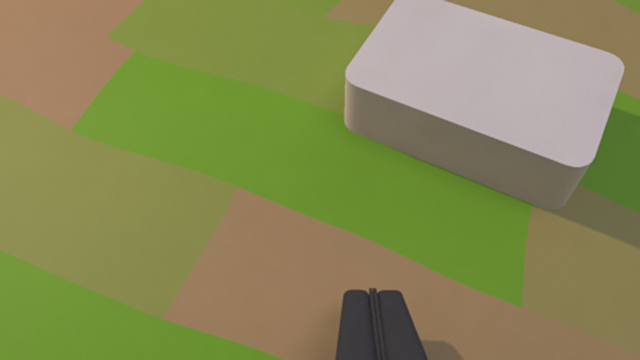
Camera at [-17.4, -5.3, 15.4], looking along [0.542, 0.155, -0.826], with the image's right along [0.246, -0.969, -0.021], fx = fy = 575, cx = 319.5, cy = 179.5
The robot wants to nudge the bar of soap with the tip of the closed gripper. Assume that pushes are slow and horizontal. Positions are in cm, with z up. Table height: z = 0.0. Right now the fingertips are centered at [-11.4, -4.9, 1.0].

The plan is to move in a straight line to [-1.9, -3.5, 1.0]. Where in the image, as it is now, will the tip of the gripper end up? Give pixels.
[385, 49]

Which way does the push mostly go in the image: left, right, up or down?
up

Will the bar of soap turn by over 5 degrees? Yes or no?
Yes
